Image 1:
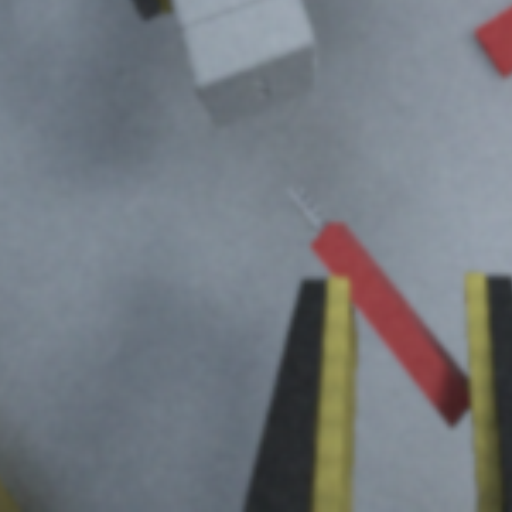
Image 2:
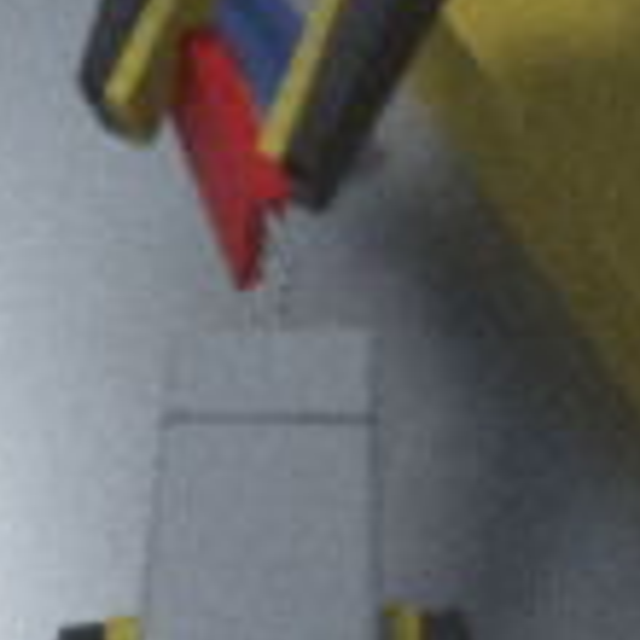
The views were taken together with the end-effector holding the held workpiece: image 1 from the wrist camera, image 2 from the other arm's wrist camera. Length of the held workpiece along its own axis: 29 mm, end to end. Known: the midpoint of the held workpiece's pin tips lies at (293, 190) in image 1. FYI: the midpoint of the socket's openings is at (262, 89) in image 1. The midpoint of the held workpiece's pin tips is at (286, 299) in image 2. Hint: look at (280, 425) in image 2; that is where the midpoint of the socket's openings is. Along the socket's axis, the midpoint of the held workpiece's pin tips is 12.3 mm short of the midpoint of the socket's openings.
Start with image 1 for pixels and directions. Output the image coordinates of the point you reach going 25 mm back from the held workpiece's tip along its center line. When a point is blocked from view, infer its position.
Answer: (438, 374)
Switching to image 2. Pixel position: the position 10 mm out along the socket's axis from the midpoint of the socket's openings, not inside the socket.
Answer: (285, 312)
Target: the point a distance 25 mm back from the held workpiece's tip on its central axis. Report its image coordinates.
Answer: (201, 95)
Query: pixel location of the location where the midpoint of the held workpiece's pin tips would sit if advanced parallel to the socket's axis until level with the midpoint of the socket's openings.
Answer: (279, 436)
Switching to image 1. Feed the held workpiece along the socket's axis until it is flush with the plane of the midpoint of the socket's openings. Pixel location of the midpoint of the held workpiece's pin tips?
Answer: (264, 91)
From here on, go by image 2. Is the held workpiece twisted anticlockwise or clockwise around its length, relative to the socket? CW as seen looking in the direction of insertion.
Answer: anticlockwise
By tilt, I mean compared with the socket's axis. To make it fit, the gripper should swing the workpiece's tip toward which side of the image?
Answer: Left
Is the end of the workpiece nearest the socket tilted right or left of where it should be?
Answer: right
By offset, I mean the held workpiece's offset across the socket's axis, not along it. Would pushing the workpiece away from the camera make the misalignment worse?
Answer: Yes
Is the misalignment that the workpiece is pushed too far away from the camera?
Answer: Yes
